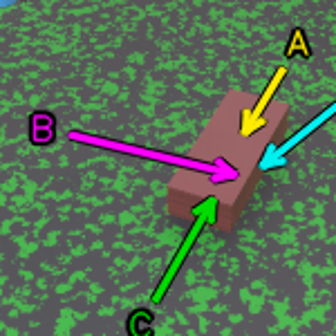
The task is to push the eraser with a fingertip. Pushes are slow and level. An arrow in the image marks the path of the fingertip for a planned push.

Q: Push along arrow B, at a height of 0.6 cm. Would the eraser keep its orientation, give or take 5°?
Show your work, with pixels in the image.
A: The push goes from (71, 135) to (233, 174).
In the image, it goes mostly right.
The center of mass is at (230, 156).
The push's line passes below the center of mass.
Pushing right, below the center of mass, turns it counterclockwise.
Answer: No.
